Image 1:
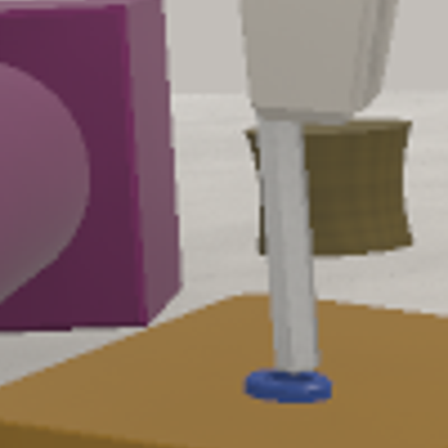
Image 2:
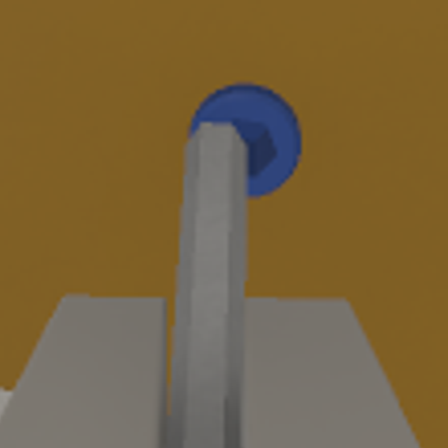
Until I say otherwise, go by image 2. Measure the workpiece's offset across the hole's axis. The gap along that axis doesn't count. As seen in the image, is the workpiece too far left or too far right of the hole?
Too far left
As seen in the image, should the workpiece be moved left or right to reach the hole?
Right
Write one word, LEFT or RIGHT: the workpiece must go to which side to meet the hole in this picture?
RIGHT
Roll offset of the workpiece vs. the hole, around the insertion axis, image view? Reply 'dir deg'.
ccw 10
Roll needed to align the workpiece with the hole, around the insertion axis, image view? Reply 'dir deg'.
cw 10
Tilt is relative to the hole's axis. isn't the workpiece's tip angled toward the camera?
yes
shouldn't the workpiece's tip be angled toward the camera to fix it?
no
